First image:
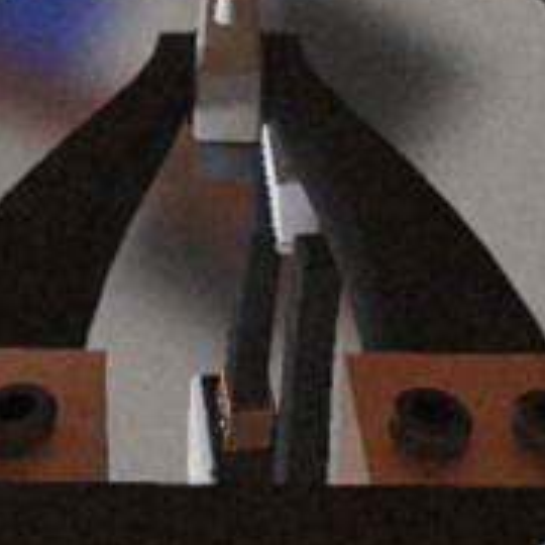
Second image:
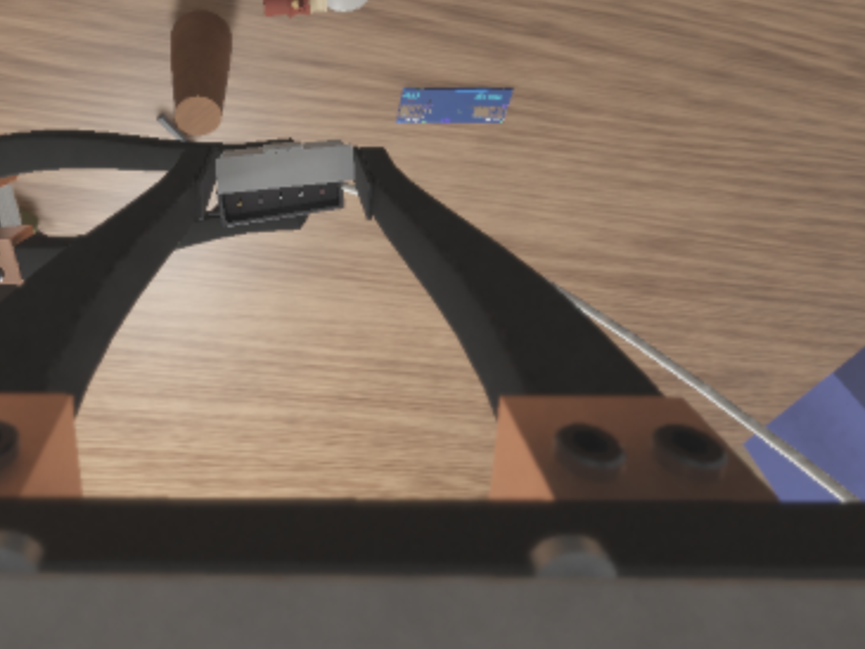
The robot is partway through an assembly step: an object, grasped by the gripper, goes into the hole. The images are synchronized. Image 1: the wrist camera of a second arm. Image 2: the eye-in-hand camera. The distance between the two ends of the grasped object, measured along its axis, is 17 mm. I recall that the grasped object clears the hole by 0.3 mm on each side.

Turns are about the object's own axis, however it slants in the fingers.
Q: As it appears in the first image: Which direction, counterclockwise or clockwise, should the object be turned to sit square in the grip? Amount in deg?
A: Counterclockwise, 6 degrees

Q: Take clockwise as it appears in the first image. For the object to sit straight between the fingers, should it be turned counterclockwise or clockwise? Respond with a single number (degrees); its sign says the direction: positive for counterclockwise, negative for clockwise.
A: 6

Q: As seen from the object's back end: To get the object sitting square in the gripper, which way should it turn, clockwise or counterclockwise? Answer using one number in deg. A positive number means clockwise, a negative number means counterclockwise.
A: 6
